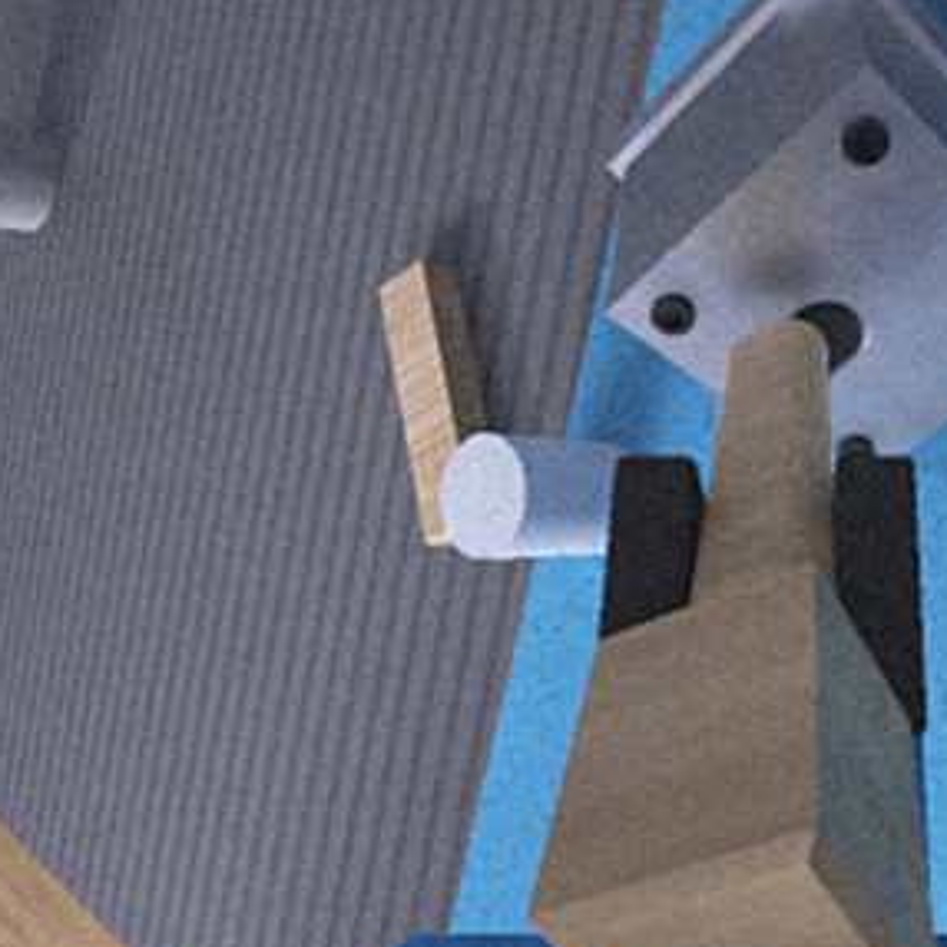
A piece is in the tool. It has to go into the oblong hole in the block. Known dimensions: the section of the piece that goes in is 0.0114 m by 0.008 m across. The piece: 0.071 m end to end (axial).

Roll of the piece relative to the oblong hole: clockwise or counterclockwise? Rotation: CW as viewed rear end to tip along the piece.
Clockwise
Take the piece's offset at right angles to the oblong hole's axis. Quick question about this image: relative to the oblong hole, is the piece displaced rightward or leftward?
It's displaced leftward.
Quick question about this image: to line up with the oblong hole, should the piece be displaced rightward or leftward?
It should be displaced rightward.
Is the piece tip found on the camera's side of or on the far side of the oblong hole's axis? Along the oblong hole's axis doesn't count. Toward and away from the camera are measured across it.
Camera's side
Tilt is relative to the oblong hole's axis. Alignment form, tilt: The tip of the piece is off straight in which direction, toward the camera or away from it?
The tip is off straight by 11° away from the camera.
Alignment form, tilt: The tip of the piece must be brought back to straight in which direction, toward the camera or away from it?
The tip must be brought back 11° toward the camera.
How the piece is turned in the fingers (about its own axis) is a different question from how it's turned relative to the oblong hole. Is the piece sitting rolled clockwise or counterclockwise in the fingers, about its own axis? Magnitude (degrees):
Counterclockwise, 25 degrees
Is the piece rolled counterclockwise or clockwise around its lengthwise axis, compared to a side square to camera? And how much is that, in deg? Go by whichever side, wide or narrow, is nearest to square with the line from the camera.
Counterclockwise, 29 degrees
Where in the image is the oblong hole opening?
(814, 346)
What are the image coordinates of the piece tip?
(777, 358)
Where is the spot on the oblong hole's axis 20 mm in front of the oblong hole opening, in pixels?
(829, 458)
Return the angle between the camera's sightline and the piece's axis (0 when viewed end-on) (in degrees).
27 degrees
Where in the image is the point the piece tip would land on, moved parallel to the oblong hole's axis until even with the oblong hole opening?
(773, 316)
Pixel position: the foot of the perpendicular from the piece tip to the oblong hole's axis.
(820, 388)
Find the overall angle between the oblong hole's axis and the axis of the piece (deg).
11 degrees
